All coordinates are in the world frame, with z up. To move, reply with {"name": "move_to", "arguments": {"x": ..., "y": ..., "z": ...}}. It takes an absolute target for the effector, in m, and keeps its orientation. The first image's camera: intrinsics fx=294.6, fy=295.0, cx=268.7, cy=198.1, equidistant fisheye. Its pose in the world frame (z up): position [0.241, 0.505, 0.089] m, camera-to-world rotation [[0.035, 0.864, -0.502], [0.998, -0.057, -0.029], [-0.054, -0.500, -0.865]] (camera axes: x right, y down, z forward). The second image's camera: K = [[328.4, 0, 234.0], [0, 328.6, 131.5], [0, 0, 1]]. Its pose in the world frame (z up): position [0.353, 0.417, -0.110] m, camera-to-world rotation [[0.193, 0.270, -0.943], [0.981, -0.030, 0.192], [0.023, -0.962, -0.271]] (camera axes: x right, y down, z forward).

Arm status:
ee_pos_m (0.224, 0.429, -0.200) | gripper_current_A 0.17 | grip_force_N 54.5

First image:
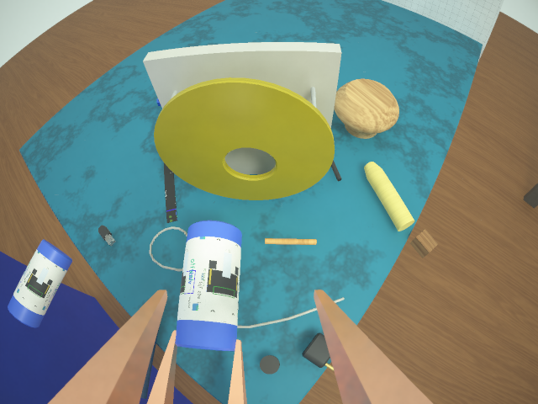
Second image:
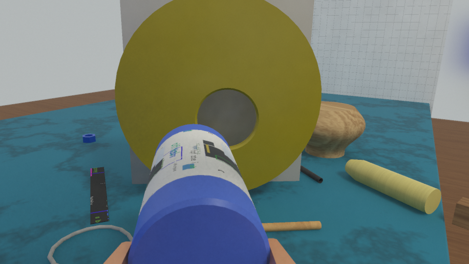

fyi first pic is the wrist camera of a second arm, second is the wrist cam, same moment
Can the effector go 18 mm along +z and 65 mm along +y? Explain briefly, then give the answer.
Now at (0.224, 0.429, -0.200)
Move by (0.000, 0.065, 0.018)
x: 0.224 + 0.000 = 0.224
y: 0.429 + 0.065 = 0.494
z: -0.200 + 0.018 = -0.182
Final answer: {"name": "move_to", "arguments": {"x": 0.224, "y": 0.494, "z": -0.182}}
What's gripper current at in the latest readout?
0.17 A
